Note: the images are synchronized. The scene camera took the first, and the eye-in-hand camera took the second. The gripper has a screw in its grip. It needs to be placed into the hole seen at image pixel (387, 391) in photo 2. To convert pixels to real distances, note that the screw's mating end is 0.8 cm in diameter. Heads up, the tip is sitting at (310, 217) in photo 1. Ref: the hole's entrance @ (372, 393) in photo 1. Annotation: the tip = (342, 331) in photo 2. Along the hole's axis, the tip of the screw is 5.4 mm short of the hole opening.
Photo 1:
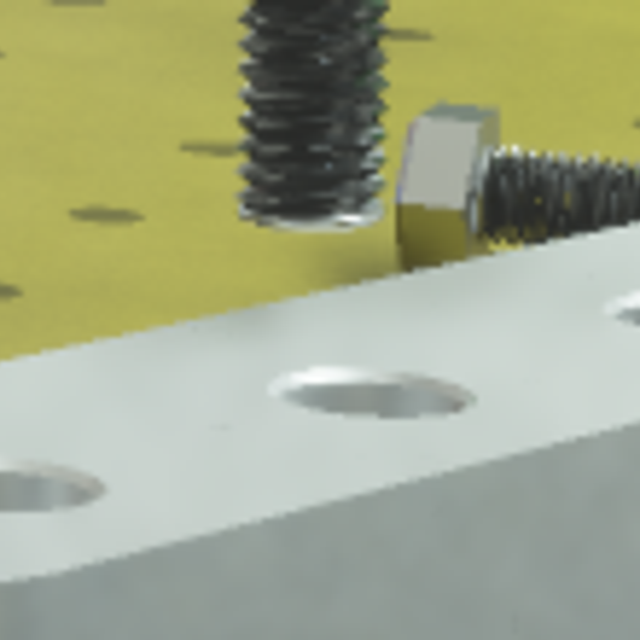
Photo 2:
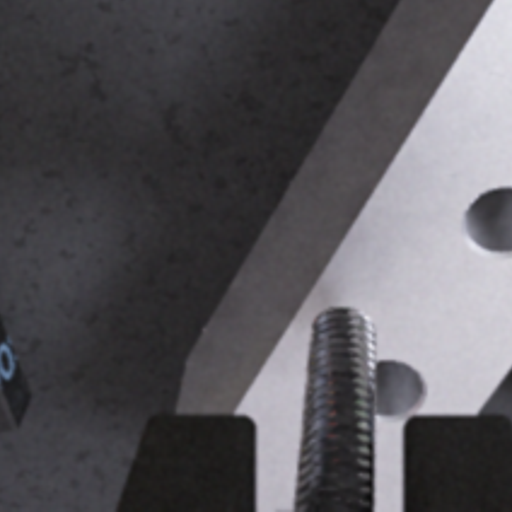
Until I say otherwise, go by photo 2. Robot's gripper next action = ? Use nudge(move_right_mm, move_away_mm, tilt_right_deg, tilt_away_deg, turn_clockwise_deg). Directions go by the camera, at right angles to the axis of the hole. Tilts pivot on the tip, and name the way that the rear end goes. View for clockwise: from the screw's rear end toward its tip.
nudge(5.1, 15.3, 3, 0, 0)
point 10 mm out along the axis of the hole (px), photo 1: (387, 190)
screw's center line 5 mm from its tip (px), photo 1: (312, 119)
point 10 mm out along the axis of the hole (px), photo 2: (392, 463)
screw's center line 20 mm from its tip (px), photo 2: (335, 493)
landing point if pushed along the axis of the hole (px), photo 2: (342, 297)
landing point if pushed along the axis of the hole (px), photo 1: (303, 321)
